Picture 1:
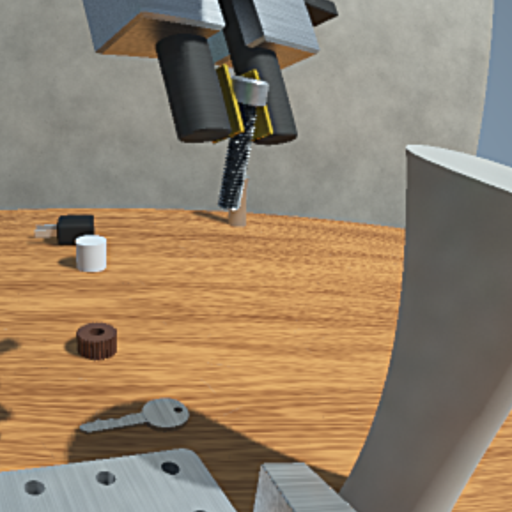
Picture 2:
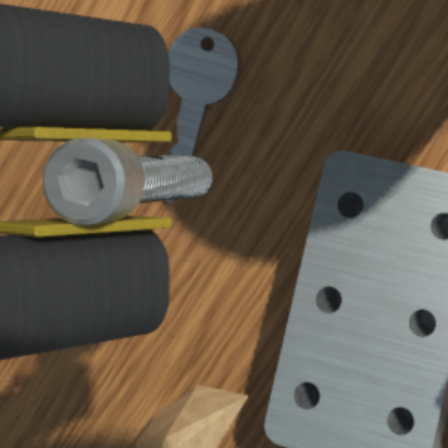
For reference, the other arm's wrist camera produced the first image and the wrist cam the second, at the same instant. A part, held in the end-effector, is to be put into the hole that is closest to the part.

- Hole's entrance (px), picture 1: (170, 468)
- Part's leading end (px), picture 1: (228, 207)
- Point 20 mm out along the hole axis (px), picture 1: (184, 420)
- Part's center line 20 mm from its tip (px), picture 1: (241, 131)
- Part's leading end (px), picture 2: (193, 177)
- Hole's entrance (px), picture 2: (350, 205)
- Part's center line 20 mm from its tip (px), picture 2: (134, 179)
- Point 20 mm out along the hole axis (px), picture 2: (329, 200)
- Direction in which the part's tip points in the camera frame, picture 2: [0.12, 0.00, 0.99]
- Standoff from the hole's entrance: 85.3 mm
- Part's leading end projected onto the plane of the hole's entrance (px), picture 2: (337, 204)
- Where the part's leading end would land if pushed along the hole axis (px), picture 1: (165, 462)
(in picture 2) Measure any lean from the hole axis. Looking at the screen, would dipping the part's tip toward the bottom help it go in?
Yes
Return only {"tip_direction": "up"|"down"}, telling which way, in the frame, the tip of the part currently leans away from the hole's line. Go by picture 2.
{"tip_direction": "up"}
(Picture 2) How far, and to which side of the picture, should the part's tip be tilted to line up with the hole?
2.6° to the right
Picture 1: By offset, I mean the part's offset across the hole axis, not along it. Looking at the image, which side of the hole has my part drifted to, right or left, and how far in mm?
Left, 2.3 mm
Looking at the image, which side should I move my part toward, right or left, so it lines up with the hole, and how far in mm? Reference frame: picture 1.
Right, 2.3 mm
